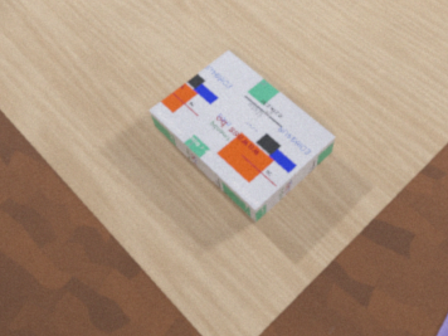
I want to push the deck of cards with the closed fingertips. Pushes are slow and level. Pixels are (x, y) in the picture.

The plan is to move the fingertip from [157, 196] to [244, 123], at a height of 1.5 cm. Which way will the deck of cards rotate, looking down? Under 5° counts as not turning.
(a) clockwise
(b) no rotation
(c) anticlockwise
b
